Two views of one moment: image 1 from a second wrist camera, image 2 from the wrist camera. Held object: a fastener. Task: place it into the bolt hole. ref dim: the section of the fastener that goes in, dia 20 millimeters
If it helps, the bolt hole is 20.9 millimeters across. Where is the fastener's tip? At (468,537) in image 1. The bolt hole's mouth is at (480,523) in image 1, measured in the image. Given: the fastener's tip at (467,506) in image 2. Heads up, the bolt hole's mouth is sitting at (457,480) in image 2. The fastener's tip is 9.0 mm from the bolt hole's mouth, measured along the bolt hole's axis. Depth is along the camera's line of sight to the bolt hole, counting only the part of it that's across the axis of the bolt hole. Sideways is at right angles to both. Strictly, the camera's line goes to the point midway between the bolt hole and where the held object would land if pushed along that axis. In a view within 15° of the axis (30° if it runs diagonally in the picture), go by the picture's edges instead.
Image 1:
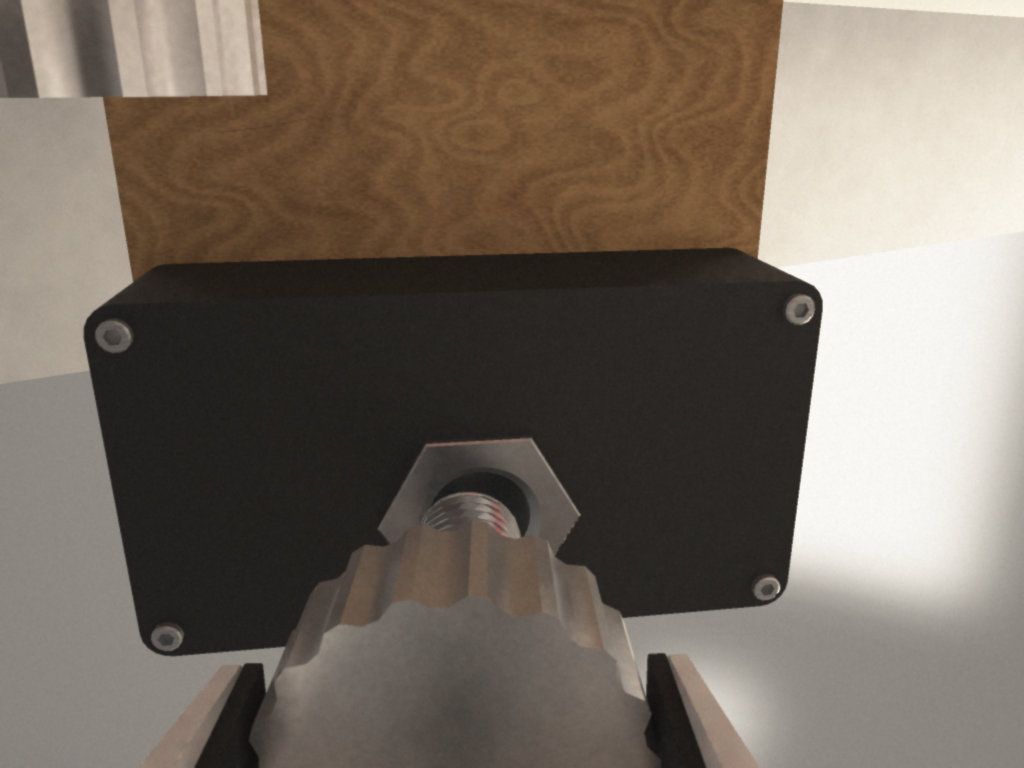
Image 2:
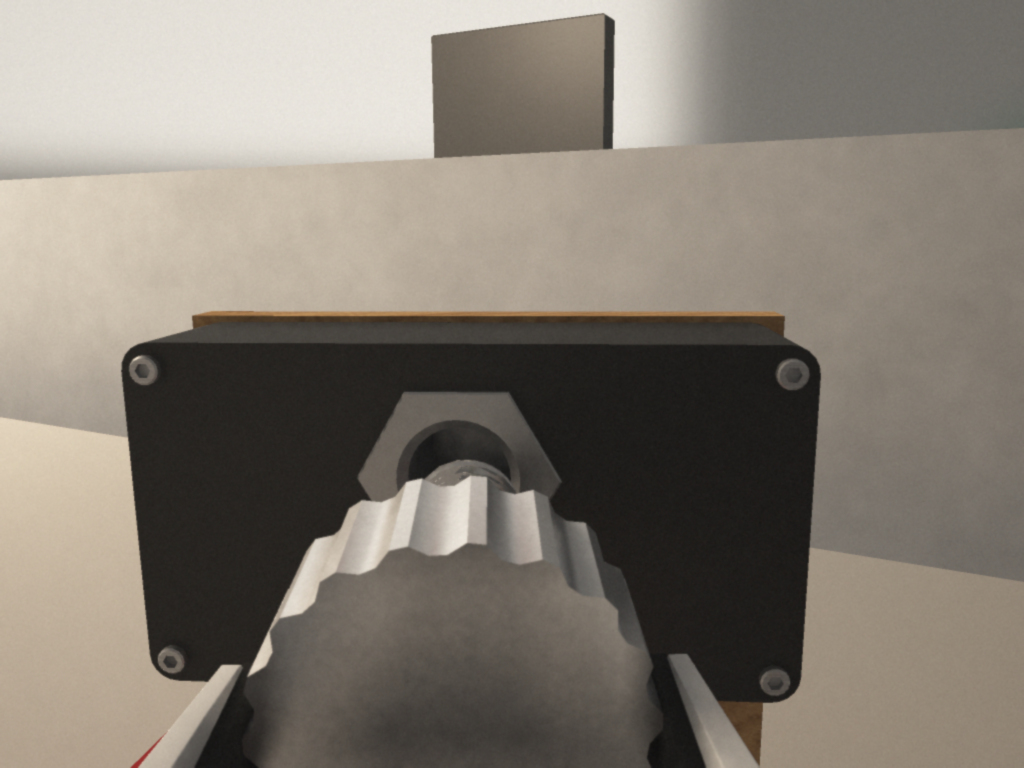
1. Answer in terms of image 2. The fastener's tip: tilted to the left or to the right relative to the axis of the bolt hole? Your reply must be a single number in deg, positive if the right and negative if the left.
-7
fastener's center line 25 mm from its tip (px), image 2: (463,571)
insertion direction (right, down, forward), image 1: [-0.13, -0.34, 0.93]

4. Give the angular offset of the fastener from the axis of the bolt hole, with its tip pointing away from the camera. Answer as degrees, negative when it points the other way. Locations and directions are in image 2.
-2

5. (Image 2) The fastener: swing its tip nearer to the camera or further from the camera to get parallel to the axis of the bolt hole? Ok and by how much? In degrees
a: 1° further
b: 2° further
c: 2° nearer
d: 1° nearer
b
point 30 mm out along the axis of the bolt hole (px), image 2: (431,537)

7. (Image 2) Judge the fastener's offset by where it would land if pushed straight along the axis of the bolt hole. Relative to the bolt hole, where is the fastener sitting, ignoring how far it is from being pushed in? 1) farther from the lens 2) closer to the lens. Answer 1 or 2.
1

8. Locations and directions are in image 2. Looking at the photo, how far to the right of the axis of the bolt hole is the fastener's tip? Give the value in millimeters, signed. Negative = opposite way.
+3.8

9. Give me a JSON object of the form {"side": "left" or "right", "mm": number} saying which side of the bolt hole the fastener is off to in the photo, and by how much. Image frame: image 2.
{"side": "right", "mm": 3.8}
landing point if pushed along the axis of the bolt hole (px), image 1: (464,514)
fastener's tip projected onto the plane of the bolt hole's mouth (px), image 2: (473,491)
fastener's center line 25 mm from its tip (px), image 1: (464,606)
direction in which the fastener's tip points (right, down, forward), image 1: [-0.03, -0.27, 0.96]
